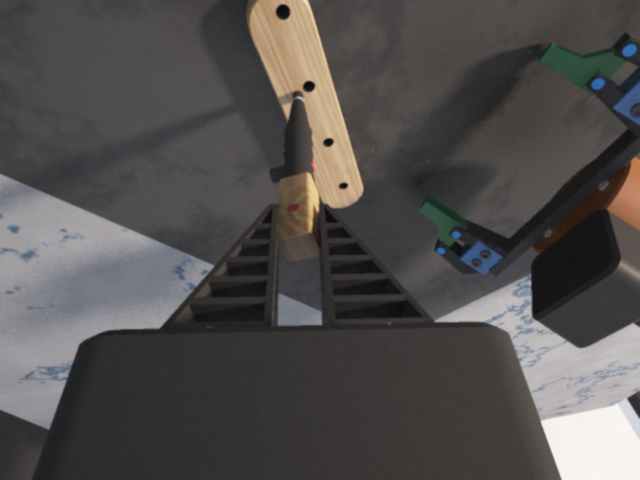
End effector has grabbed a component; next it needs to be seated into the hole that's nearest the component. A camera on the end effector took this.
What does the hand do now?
Tilt the component's back end 7° to the right, pivoting on its tip. Move the component 5 mm to the right and 2 mm nearer to the camera. Then guide it straight in.
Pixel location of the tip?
(297,95)
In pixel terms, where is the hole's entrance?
(308,86)
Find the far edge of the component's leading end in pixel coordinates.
(299,99)
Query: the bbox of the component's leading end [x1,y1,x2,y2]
[292, 90, 303, 99]
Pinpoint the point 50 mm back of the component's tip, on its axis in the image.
(299,174)
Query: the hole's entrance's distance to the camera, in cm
18.4 cm
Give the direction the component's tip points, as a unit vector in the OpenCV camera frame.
[-0.04, -0.78, 0.63]
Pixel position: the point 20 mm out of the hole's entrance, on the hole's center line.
(316,114)
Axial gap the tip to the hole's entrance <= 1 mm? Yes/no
Yes
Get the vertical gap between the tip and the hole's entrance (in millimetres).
0 mm
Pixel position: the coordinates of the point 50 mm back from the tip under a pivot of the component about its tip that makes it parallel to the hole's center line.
(317,173)
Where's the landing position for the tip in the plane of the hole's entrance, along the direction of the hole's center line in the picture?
(297,94)
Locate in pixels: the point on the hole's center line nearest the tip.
(309,87)
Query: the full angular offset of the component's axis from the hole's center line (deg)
7°
